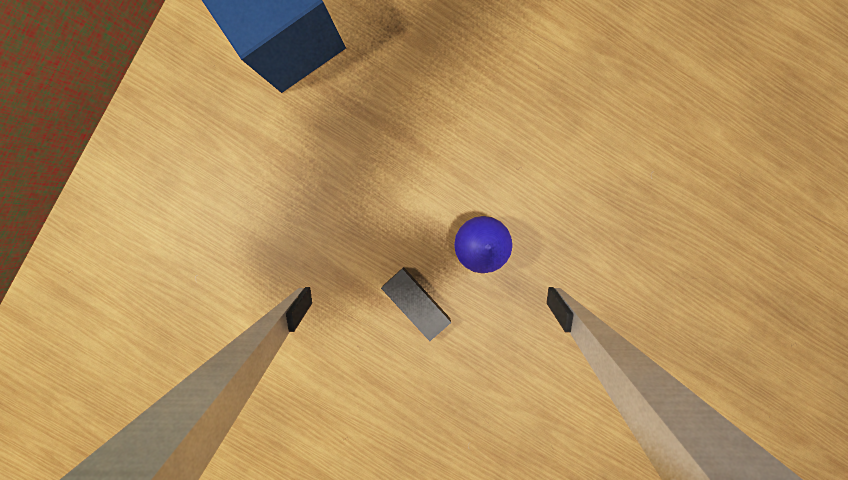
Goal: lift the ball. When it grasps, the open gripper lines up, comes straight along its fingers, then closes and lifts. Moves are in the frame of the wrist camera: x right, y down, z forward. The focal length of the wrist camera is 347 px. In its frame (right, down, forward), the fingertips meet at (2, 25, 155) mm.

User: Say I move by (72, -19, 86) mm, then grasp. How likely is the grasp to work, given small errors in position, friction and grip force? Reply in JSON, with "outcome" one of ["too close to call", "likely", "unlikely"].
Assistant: {"outcome": "too close to call"}

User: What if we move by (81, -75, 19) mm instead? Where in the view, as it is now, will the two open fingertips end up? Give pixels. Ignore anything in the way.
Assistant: (485, 139) and (695, 138)

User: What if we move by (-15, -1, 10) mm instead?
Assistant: (286, 290) and (507, 290)

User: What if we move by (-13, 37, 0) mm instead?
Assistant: (282, 376) and (517, 377)

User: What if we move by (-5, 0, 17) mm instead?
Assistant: (312, 289) and (524, 289)

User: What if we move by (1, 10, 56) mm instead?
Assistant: (342, 297) and (515, 297)

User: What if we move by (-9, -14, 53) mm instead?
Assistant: (325, 257) and (500, 257)

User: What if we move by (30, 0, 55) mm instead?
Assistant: (390, 280) and (564, 280)

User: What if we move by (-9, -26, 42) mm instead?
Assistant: (320, 237) and (505, 237)
